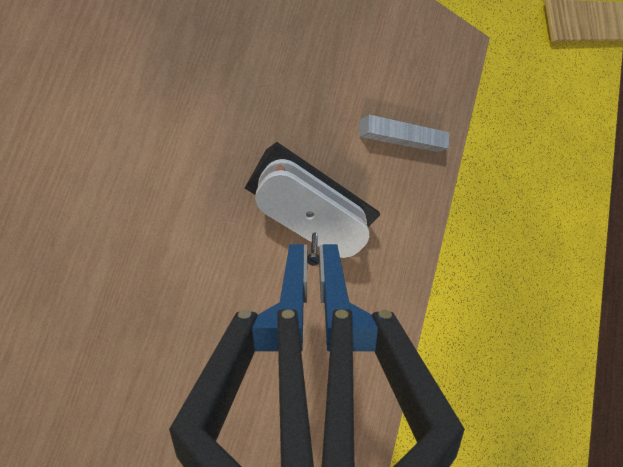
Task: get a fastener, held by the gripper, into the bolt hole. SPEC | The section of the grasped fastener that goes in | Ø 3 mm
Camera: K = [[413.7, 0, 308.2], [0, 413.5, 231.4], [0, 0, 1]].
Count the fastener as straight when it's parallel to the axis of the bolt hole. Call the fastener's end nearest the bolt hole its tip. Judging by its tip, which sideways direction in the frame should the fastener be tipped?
Left
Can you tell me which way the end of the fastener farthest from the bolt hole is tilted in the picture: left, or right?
Left
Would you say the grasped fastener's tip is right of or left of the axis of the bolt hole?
right
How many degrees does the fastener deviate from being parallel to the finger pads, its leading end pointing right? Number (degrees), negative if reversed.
2.9
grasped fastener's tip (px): [315, 234]
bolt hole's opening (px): [309, 215]
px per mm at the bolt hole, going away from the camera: 1.6
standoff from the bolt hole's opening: 19.1 mm
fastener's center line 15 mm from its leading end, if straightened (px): [315, 252]
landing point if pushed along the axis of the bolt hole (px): [314, 214]
